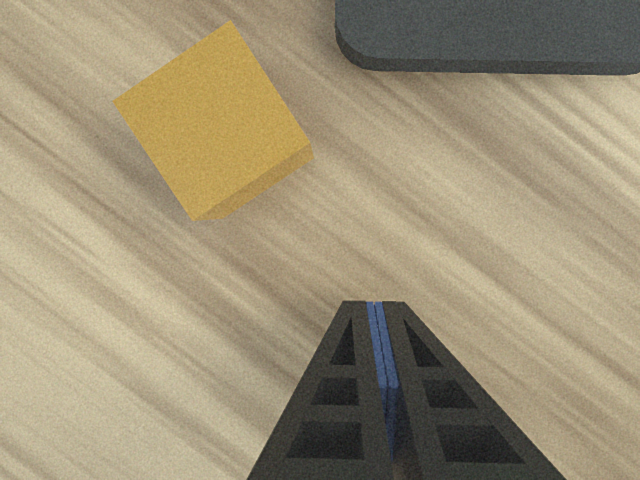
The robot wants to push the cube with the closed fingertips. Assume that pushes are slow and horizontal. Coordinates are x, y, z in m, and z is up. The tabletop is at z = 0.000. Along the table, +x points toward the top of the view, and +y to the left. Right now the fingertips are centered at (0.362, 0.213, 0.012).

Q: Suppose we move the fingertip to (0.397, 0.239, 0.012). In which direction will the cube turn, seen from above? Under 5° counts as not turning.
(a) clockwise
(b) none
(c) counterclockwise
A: b

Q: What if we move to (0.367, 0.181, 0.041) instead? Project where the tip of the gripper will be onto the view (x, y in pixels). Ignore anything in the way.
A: (598, 355)

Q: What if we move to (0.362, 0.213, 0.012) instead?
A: (371, 338)

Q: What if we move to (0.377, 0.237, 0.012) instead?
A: (259, 266)

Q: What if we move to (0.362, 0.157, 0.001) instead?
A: (609, 324)

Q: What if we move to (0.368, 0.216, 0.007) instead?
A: (355, 306)
